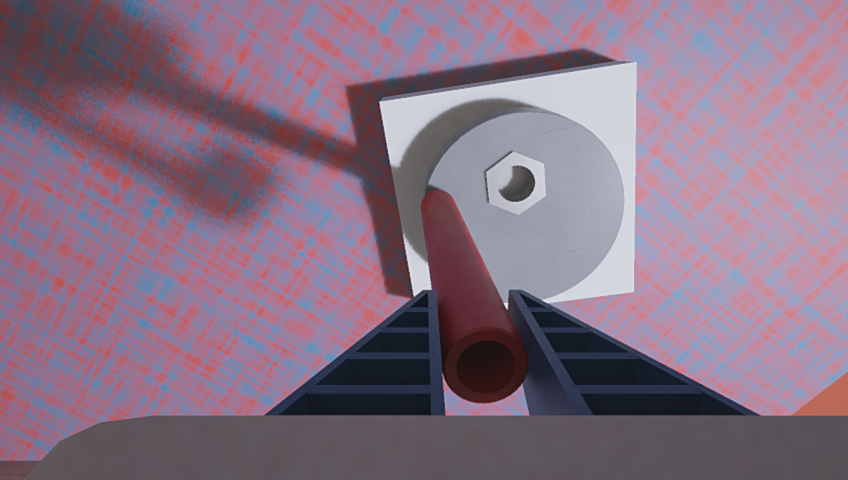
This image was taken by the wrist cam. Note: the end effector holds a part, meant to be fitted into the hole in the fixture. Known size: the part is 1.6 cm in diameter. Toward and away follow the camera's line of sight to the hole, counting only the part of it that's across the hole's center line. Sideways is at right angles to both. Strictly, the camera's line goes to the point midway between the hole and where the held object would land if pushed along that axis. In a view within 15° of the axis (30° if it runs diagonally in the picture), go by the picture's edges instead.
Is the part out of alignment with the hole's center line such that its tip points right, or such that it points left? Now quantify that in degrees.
left, 4°
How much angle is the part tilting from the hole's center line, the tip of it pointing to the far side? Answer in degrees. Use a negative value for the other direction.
4
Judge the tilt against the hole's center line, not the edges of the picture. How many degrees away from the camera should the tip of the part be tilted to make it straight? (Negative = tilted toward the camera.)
-4°
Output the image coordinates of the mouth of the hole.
(516, 183)
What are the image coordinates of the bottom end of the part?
(438, 207)
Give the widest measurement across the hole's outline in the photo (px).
39 px
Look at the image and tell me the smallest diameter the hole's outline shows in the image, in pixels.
36 px
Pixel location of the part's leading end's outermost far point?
(444, 222)
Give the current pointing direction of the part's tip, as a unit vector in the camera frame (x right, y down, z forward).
[-0.04, -0.28, 0.96]
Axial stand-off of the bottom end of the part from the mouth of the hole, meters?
0.0018 m
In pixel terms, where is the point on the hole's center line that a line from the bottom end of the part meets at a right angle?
(517, 185)
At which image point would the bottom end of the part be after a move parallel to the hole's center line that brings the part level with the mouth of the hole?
(437, 205)
